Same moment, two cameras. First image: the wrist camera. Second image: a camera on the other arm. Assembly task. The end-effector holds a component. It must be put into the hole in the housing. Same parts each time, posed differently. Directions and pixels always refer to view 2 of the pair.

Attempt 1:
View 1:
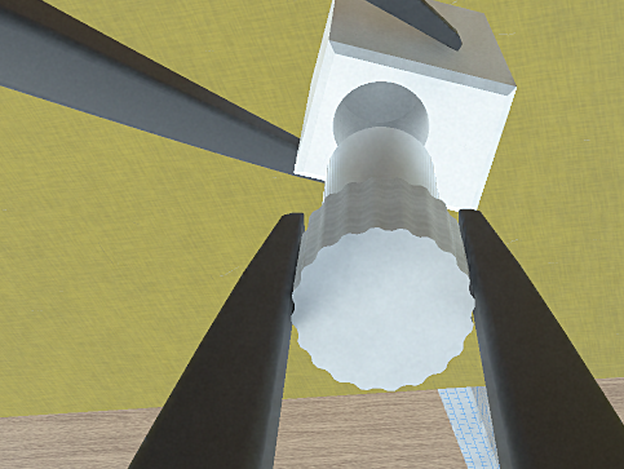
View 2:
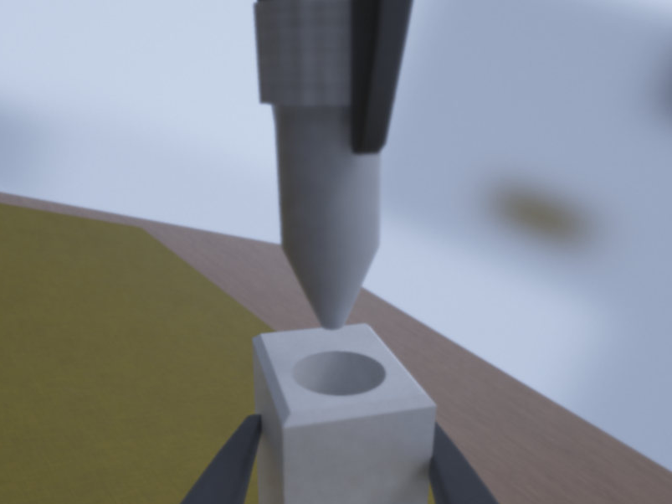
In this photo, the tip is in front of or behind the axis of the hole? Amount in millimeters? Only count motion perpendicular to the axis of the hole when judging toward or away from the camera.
1 mm in front
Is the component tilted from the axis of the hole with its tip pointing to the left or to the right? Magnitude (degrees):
1.9° right
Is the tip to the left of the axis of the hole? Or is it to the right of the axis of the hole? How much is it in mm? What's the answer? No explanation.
1 mm left
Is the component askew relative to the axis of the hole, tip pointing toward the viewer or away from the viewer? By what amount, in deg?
1.2° away

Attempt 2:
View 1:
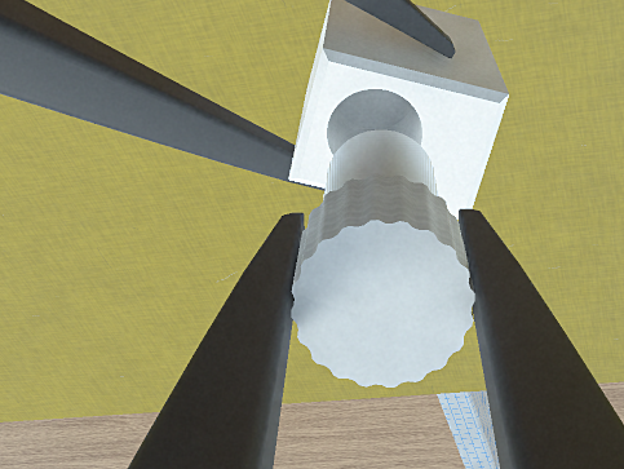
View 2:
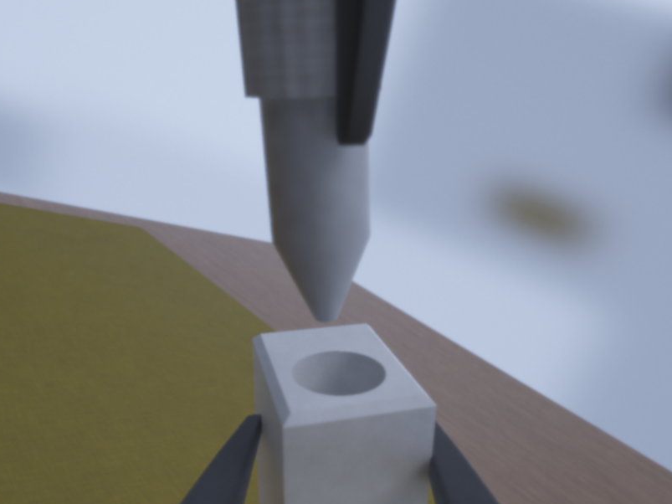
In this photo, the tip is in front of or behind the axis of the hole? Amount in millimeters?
1 mm in front
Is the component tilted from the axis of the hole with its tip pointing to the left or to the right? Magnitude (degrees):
3.4° right
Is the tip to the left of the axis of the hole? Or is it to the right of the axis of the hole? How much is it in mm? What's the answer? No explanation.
3 mm left
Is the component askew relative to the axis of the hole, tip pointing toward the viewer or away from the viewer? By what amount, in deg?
2.2° away

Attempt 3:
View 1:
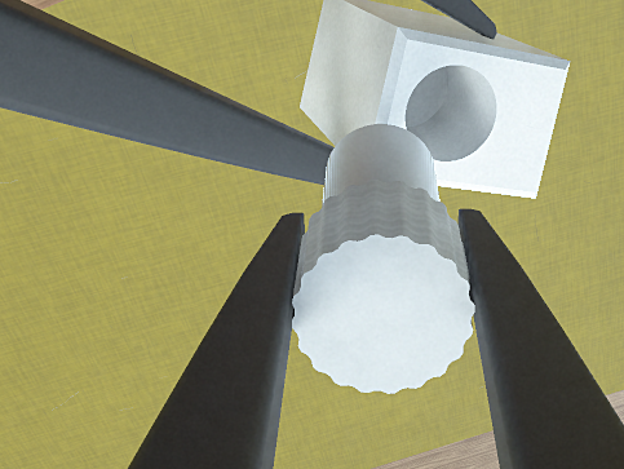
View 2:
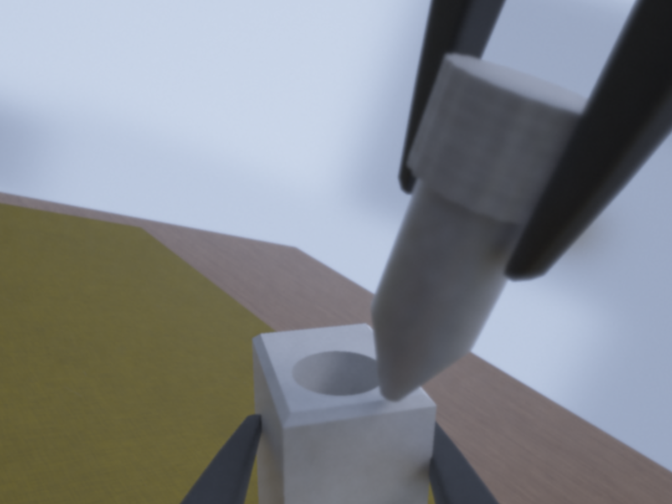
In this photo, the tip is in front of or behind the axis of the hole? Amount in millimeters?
12 mm in front
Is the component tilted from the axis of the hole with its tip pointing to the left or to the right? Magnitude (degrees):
15.4° left
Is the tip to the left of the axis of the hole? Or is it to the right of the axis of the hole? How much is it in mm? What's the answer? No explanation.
10 mm right
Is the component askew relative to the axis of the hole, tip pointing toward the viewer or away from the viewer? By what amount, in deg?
11.4° away

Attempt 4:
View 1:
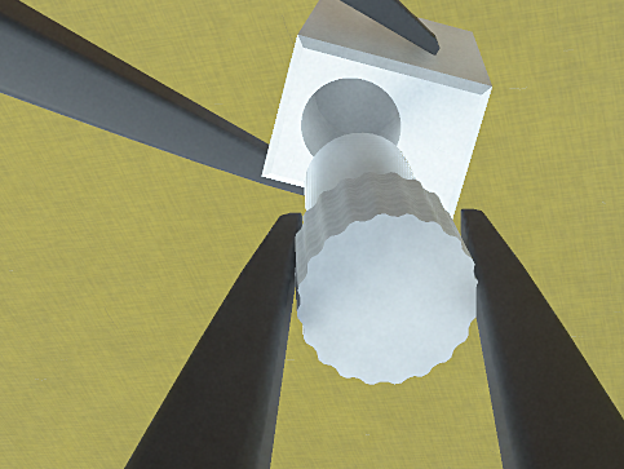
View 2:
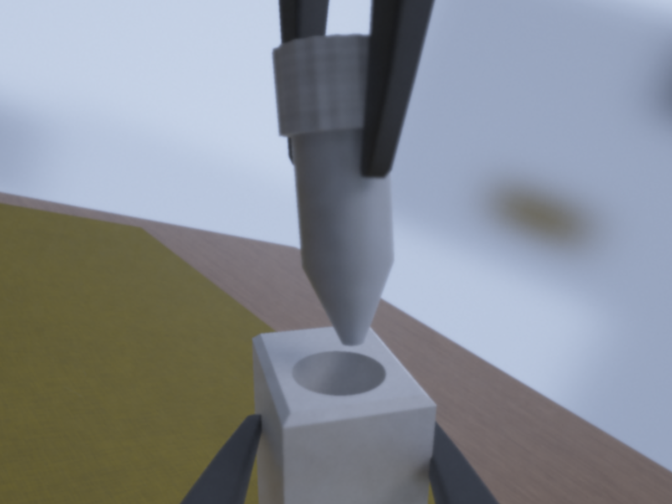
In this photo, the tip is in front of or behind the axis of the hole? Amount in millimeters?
2 mm behind
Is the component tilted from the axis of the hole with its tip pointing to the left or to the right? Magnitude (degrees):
4.9° right
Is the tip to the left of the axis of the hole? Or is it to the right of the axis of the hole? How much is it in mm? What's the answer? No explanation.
3 mm right
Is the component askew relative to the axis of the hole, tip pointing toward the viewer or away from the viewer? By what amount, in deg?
7.3° toward

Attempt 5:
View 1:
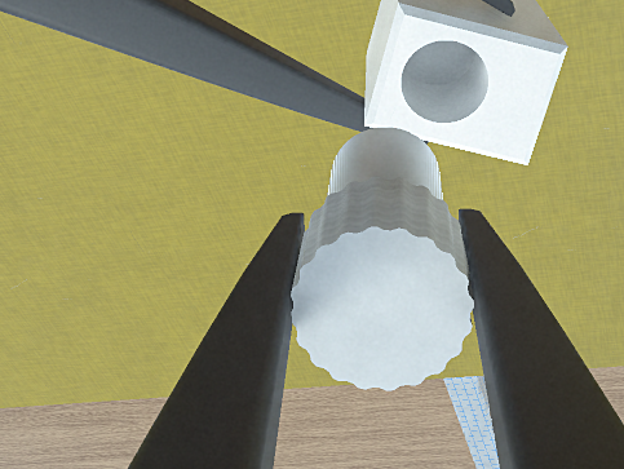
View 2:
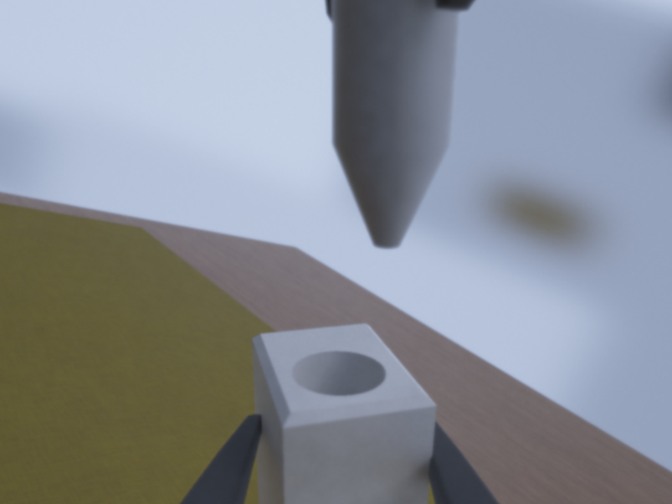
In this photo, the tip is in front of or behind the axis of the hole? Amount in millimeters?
10 mm in front
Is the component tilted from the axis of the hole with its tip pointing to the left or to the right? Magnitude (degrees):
0.8° right
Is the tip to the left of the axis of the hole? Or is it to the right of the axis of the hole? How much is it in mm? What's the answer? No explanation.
8 mm right
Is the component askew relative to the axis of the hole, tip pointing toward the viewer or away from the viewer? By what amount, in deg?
2.0° away

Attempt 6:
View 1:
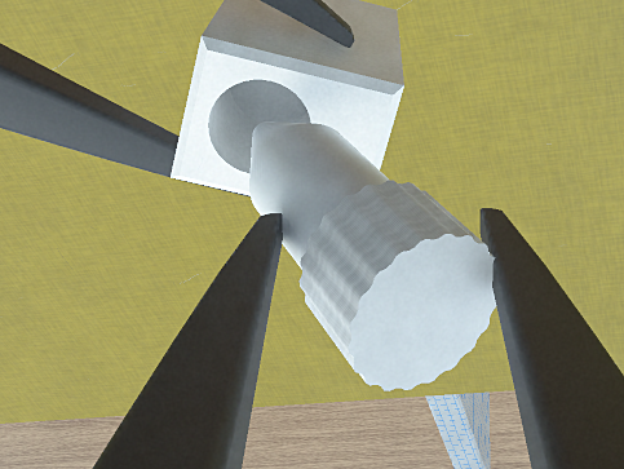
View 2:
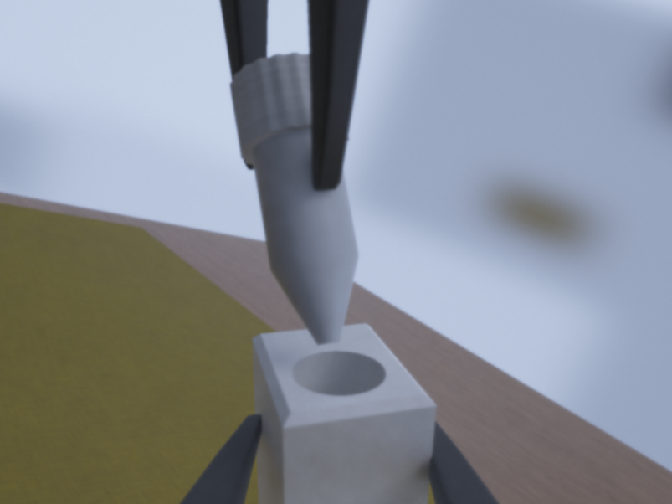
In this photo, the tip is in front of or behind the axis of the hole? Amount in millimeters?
1 mm behind
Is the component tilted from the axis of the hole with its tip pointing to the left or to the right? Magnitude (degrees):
10.8° right
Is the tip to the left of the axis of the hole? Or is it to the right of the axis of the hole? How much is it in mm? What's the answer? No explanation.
2 mm left
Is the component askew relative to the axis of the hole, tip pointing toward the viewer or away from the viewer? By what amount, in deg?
26.8° toward
